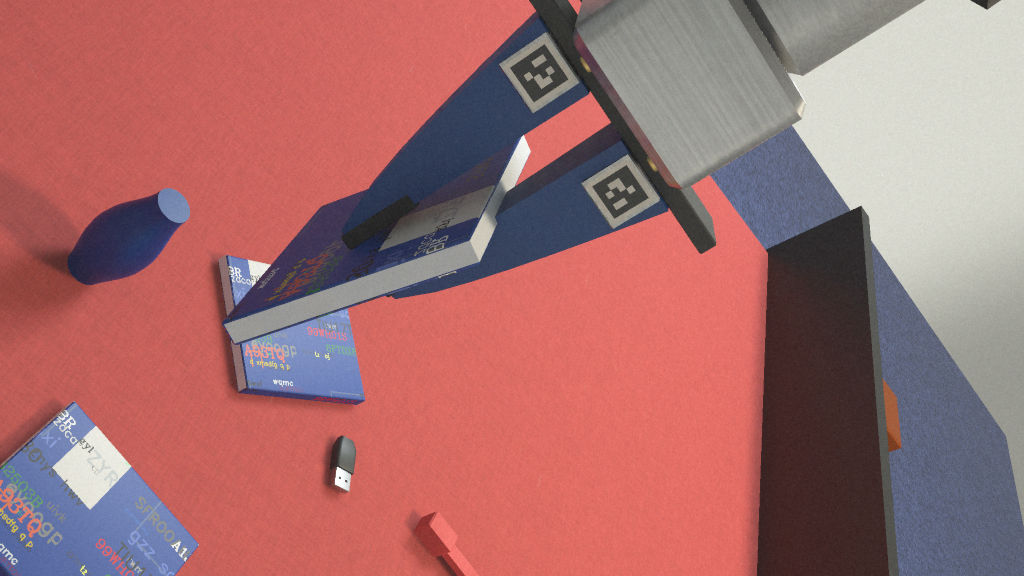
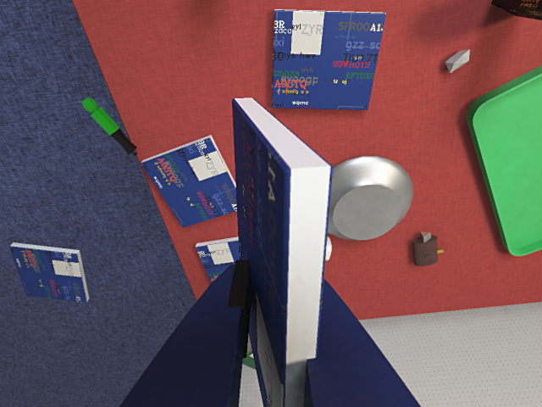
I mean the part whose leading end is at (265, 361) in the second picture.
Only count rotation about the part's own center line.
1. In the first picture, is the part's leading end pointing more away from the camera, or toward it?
toward

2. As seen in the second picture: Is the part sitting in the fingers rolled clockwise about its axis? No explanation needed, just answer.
no
